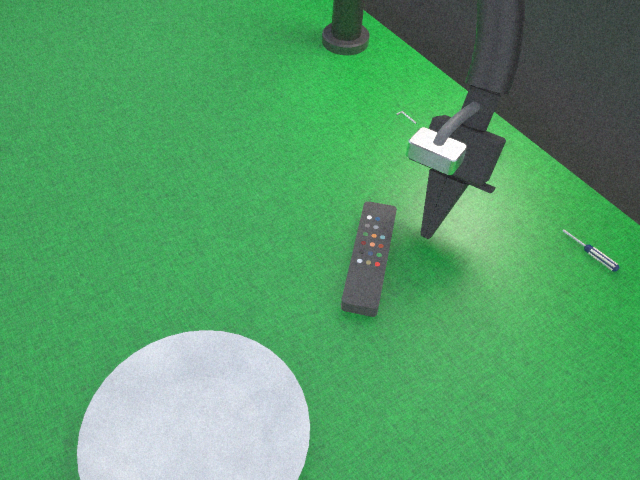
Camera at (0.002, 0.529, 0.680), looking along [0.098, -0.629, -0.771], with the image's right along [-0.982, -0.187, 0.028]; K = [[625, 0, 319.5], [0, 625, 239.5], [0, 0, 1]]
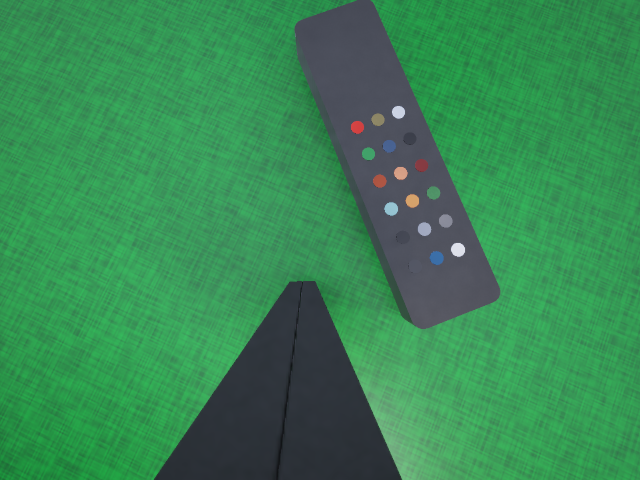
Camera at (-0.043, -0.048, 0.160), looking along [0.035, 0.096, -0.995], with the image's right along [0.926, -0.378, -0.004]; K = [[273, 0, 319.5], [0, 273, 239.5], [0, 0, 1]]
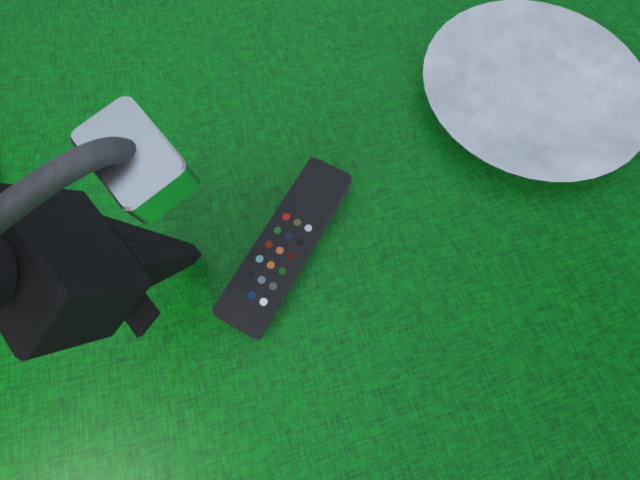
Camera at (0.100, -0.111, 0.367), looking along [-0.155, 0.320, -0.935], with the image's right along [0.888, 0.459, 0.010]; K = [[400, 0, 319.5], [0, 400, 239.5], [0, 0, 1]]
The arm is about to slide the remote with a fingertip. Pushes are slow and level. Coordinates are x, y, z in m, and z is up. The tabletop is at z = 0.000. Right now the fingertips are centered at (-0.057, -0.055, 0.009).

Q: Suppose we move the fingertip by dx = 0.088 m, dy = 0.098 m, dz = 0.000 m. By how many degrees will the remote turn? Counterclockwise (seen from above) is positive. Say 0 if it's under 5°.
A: -21
